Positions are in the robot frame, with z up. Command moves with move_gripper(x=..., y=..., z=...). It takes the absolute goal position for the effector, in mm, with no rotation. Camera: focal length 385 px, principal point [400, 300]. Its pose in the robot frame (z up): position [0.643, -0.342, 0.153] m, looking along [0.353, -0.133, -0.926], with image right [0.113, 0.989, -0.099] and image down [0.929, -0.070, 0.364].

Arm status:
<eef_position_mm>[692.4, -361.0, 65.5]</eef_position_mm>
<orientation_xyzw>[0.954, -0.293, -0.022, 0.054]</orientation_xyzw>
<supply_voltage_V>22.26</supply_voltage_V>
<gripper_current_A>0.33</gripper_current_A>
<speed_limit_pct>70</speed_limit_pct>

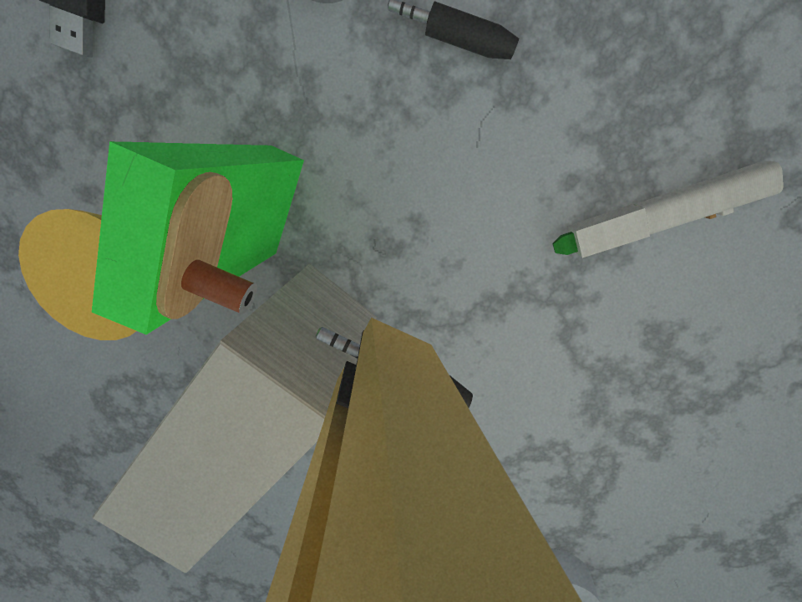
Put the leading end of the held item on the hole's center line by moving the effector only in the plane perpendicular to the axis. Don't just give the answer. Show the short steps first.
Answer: Now at [692.4, -361.0, 65.5]
Move by [-1.0, 0.6, 0.1]
x: 692.4 - 1.0 = 691.4
y: -361.0 + 0.6 = -360.4
z: 65.5 + 0.1 = 65.6
=> move_gripper(x=691.4, y=-360.4, z=65.6)

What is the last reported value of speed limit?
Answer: 70%

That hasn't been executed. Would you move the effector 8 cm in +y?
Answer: move_gripper(x=692.4, y=-281.0, z=65.5)
